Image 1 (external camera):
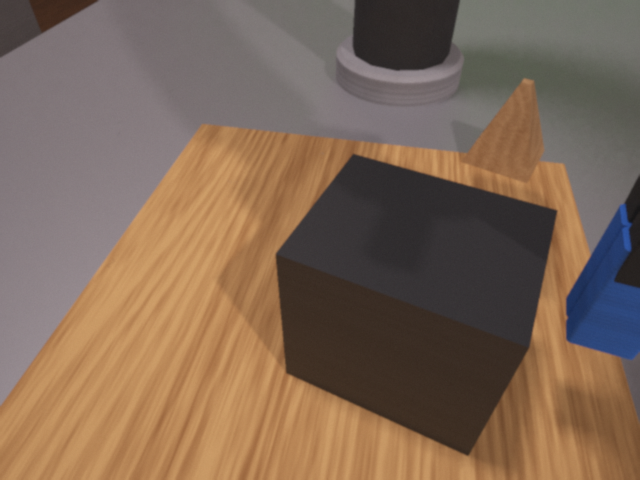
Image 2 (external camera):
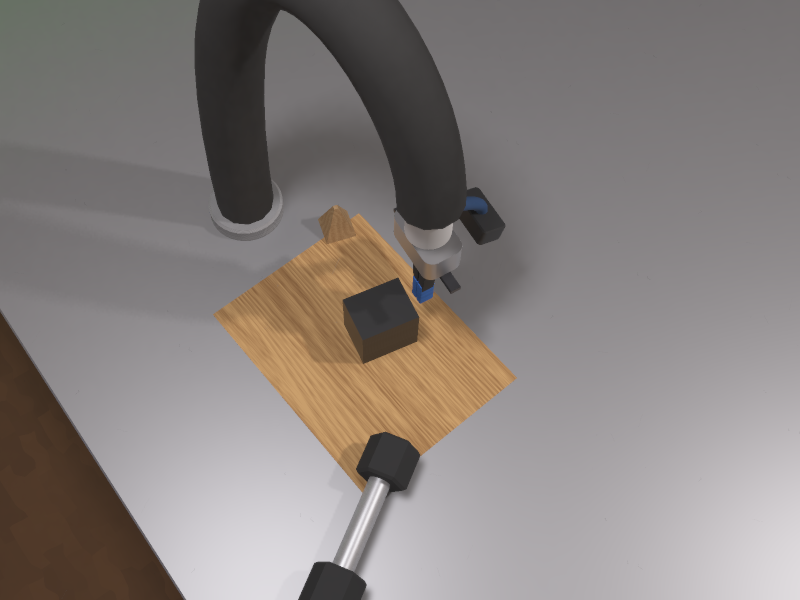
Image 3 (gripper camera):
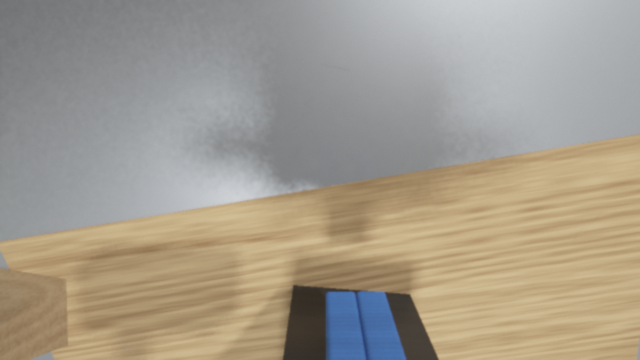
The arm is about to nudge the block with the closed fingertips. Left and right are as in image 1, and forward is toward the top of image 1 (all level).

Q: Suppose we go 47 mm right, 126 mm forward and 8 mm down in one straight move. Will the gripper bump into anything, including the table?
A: No.
